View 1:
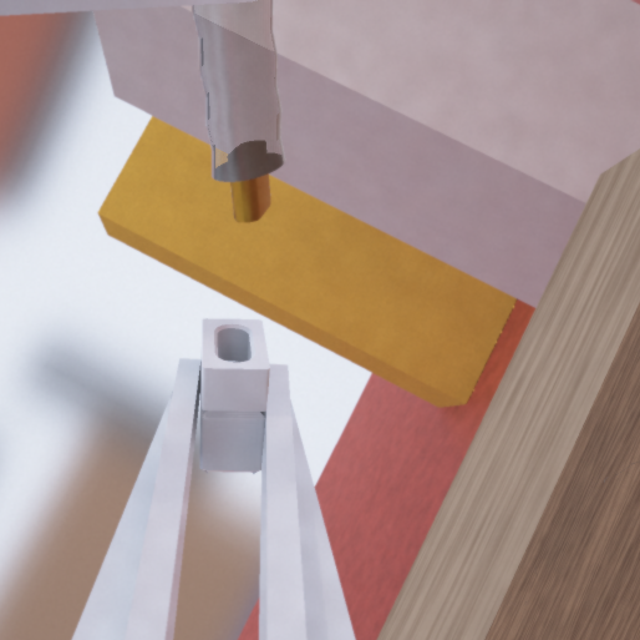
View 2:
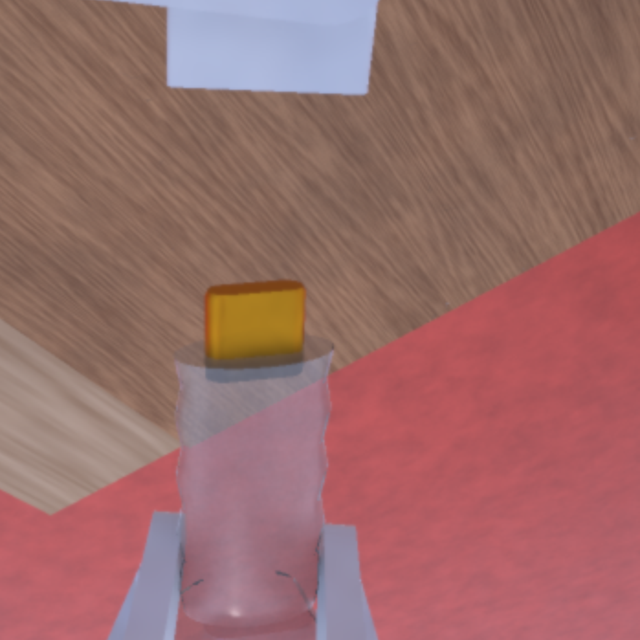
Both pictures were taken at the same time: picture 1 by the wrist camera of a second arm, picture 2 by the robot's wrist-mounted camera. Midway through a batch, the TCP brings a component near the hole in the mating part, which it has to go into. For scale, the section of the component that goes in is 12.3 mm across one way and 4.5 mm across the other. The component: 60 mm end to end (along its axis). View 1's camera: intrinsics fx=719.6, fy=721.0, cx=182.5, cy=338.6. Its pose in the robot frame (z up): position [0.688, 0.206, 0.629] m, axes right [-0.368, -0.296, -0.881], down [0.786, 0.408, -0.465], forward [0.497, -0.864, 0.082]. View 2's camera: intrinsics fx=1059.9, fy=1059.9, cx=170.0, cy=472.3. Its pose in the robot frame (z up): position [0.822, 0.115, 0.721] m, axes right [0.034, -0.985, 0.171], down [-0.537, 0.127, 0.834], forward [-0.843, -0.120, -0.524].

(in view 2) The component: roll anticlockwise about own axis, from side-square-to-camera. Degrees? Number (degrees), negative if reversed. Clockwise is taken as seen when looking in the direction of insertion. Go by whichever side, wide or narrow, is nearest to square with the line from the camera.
-16
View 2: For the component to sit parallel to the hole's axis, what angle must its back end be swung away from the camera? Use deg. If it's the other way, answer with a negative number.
8
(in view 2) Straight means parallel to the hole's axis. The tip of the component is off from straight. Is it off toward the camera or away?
away
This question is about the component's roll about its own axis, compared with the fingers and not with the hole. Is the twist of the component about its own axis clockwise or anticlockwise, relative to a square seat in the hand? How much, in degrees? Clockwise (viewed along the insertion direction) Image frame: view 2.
17 deg clockwise
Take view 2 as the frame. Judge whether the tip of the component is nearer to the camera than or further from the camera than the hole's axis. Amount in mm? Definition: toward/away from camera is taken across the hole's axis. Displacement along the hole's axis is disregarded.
2.2 mm further
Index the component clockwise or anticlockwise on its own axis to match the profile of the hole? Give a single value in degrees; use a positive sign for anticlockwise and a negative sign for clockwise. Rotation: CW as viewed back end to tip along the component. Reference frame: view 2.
17
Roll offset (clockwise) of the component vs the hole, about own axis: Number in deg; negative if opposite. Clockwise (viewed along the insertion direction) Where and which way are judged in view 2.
17
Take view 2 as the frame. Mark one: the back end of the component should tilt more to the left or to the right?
left
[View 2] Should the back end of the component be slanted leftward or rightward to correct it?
It should be slanted leftward.
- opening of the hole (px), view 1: [234, 342]
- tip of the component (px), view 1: [253, 212]
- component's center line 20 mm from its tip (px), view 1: [241, 90]
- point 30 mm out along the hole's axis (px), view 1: [241, 184]
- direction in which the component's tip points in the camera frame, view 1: [0.14, 0.90, 0.42]
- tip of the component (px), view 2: [255, 287]
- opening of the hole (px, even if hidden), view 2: [267, 73]
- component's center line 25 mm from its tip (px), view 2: [252, 474]
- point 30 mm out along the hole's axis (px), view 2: [252, 332]
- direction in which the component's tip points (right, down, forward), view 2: [-0.02, -0.89, -0.46]
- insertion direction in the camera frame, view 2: [0.01, -0.81, -0.59]
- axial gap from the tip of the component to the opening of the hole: 25.2 mm
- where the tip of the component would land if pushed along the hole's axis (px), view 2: [269, 67]
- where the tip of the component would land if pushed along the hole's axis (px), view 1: [245, 342]
